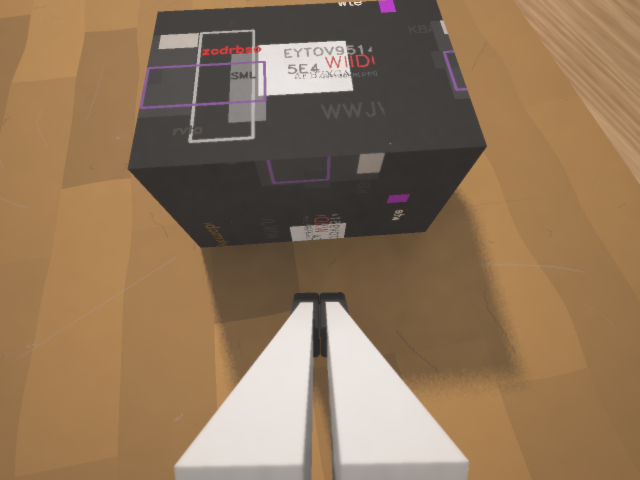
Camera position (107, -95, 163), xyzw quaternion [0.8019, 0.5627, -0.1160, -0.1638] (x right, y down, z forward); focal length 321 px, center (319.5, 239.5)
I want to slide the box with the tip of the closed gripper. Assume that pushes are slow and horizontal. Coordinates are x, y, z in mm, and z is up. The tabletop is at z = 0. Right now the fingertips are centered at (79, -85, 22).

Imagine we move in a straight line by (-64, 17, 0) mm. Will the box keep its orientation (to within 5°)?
Yes
